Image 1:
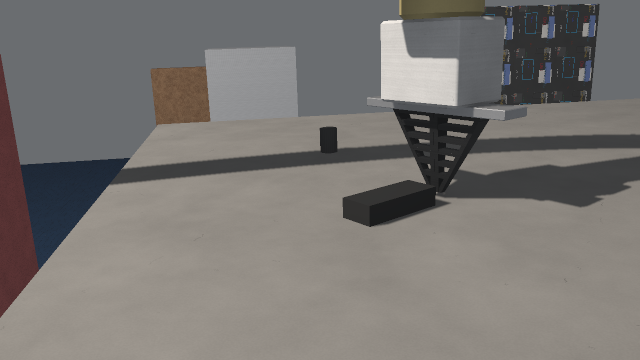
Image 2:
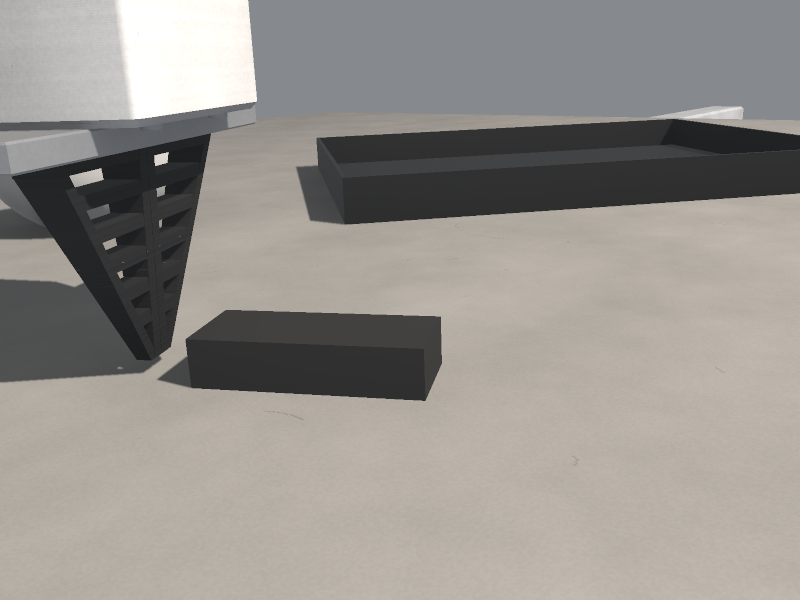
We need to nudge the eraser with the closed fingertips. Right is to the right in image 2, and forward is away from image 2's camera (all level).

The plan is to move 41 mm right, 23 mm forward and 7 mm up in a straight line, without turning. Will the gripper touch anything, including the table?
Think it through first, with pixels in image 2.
Path of the gripper's tip: (154, 353) to (314, 296)
Height above the table: 4 mm to 11 mm
After 19 mm, a finger hits the eraser at (222, 313).
Answer: Yes
